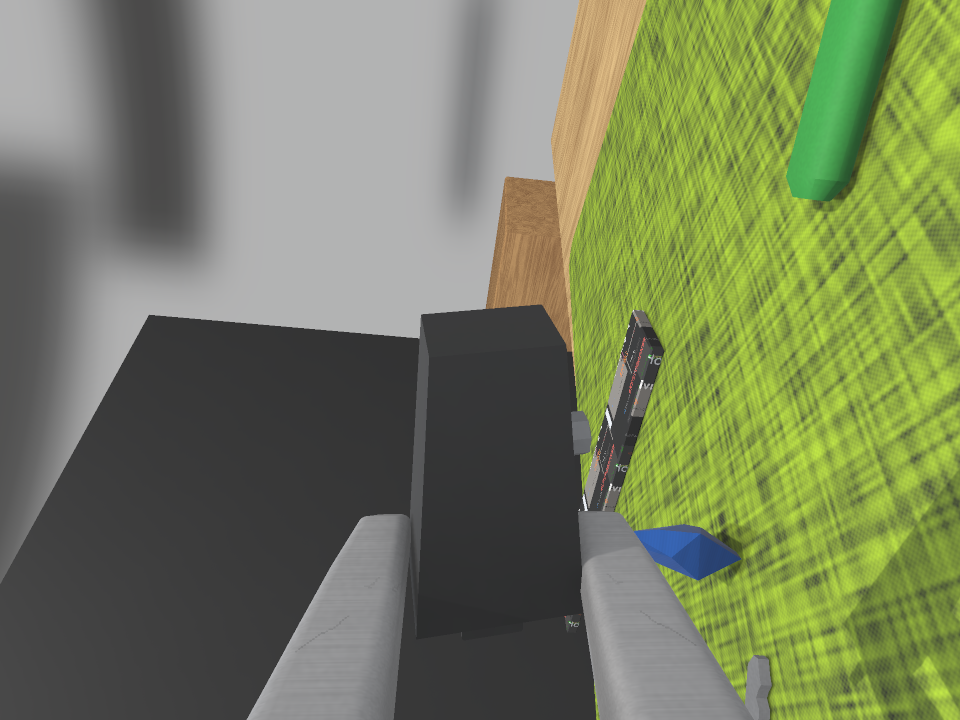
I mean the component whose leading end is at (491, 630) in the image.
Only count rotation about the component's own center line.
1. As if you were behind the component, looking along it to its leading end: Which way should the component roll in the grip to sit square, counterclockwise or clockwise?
clockwise
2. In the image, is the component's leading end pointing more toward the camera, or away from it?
away
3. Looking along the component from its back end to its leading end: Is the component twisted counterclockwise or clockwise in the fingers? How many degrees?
counterclockwise, 9°
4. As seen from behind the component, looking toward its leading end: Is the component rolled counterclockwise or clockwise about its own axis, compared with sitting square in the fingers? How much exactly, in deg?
counterclockwise, 9°
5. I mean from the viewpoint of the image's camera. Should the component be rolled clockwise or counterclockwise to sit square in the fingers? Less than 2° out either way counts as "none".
clockwise
